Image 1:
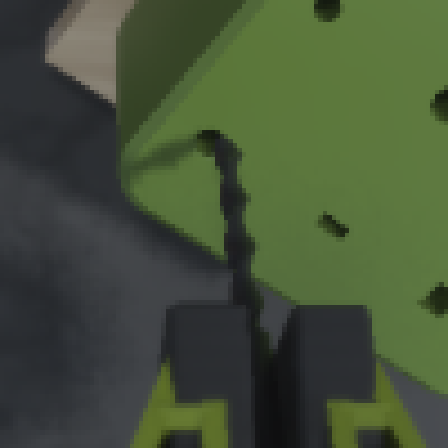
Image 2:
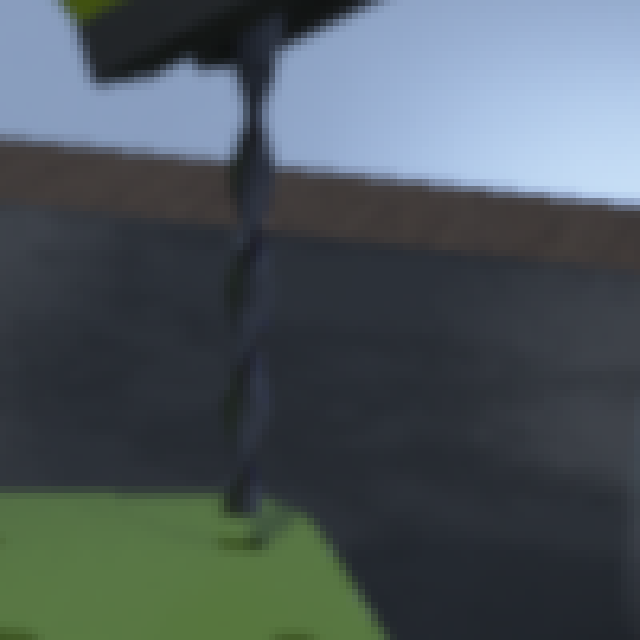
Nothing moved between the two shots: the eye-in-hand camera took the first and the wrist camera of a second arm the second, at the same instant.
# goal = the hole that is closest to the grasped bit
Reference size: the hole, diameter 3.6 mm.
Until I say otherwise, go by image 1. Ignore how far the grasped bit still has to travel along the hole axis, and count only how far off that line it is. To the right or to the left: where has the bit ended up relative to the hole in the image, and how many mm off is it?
To the right, 2.1 mm

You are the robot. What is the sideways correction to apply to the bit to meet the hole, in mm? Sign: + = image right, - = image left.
-2.1 mm

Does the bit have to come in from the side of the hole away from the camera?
No

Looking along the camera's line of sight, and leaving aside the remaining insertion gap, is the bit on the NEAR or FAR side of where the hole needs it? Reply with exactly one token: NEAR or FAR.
NEAR

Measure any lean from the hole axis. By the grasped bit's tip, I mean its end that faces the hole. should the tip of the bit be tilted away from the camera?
yes

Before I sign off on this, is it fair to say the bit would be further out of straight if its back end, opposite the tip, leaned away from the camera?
Yes

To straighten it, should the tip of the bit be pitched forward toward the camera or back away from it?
The tip should be pitched back away from the camera.

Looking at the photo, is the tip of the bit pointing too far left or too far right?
It's pointing too far right.
